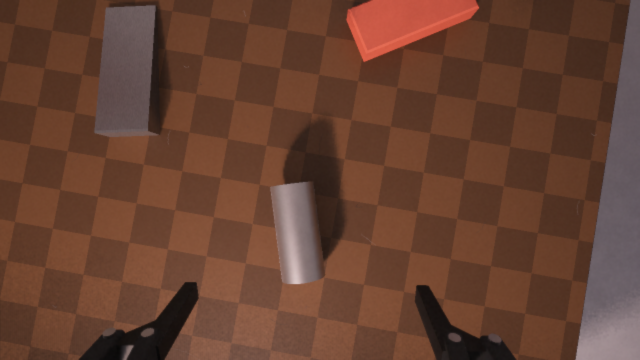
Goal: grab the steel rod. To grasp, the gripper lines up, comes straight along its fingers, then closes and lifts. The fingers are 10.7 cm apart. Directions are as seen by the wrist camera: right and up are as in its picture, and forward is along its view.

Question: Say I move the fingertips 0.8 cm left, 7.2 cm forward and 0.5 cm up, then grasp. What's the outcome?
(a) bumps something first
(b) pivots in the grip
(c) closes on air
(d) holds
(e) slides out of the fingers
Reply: c

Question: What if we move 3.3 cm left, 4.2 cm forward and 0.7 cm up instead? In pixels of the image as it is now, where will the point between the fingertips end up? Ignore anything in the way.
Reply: [254, 258]

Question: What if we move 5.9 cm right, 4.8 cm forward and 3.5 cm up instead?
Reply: [403, 211]

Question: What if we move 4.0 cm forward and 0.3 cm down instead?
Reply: [308, 275]

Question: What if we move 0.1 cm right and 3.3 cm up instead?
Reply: [308, 224]

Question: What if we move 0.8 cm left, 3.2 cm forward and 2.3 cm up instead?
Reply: [294, 235]

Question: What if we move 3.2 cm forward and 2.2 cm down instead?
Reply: [308, 312]

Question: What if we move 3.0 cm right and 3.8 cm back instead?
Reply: [380, 323]

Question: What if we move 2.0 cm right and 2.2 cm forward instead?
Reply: [344, 279]
